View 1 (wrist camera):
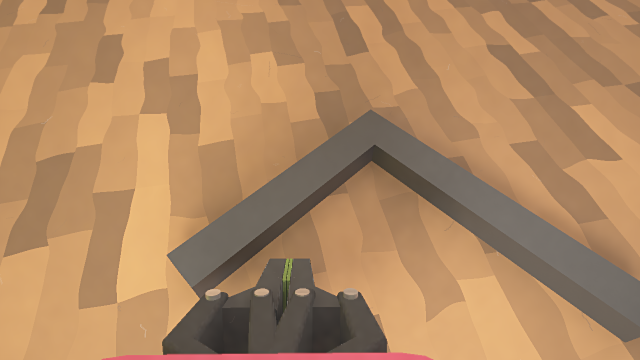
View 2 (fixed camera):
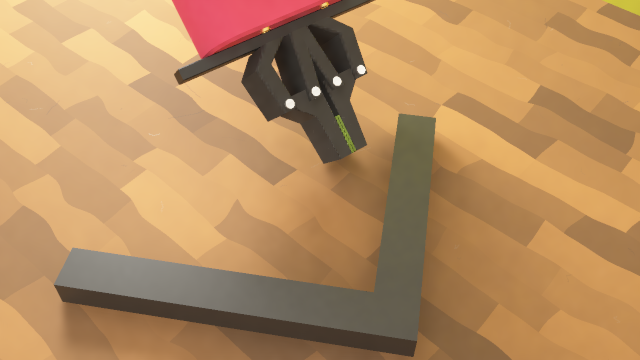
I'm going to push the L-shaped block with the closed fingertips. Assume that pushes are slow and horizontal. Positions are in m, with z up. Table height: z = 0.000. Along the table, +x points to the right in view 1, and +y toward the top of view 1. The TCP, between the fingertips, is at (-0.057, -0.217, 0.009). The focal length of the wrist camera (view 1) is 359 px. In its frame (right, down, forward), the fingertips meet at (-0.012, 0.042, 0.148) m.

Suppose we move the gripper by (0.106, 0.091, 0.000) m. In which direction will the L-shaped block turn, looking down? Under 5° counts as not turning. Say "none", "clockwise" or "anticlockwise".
none

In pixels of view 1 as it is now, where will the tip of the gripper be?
(484, 128)

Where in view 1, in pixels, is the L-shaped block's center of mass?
(394, 203)

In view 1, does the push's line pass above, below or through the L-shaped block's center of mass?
Through it
